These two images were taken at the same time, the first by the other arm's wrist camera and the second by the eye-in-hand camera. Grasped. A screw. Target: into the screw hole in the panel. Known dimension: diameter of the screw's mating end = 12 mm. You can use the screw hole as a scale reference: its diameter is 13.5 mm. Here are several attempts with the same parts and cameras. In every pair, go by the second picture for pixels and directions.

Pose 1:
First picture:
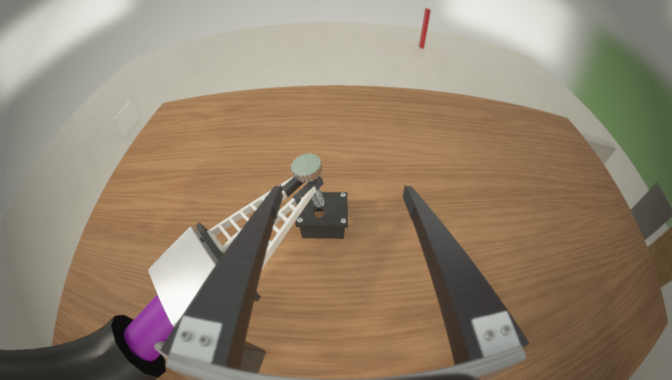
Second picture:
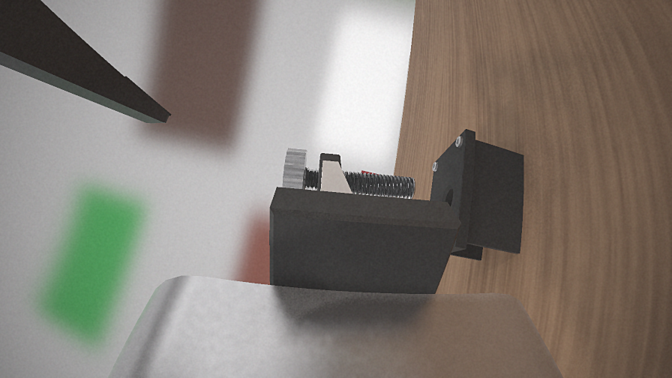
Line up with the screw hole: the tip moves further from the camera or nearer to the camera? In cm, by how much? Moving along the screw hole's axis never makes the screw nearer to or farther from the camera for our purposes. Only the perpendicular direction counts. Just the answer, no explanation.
Further, 0.07 cm
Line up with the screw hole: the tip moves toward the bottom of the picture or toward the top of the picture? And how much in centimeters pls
Down, 0.16 cm

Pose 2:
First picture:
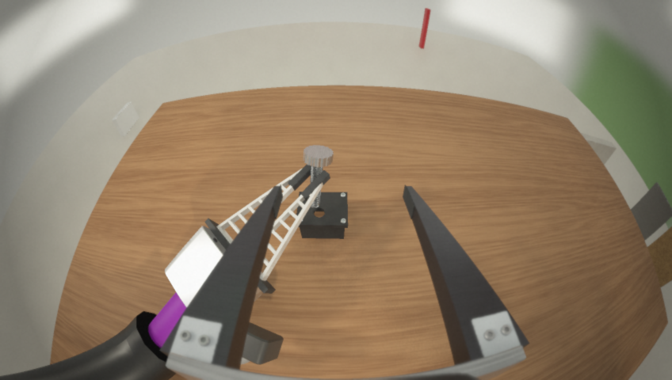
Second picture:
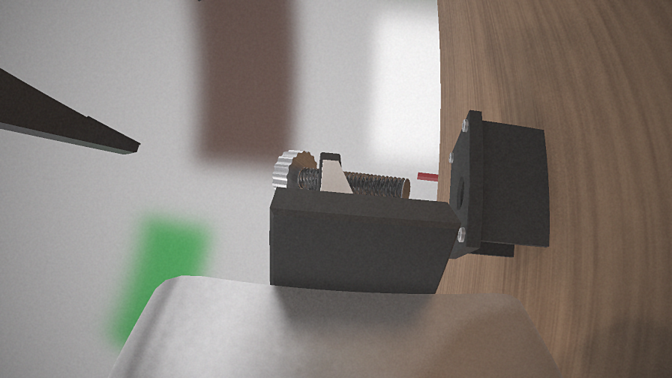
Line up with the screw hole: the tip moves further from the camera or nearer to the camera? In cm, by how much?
Further, 0.80 cm
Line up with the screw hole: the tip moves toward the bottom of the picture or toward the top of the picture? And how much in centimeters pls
Up, 0.17 cm

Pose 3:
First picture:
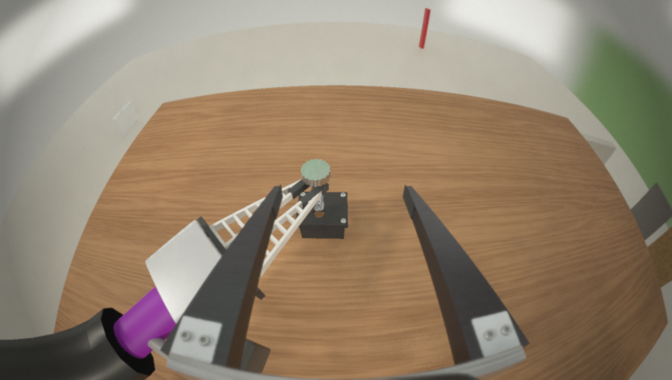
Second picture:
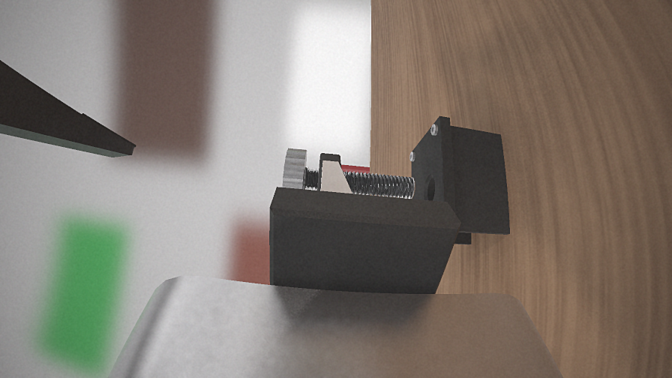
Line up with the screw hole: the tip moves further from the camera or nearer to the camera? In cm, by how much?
0.00 cm
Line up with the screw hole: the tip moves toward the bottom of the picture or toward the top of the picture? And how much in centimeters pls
0.00 cm

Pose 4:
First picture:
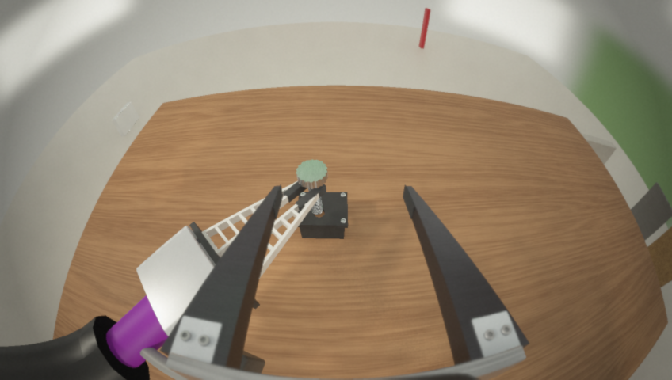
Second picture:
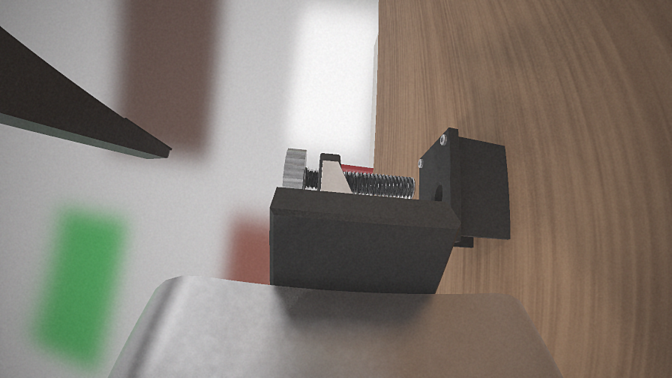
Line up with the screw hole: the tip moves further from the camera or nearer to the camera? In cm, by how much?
Further, 0.99 cm
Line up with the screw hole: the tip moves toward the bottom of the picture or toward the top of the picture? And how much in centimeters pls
Down, 0.24 cm
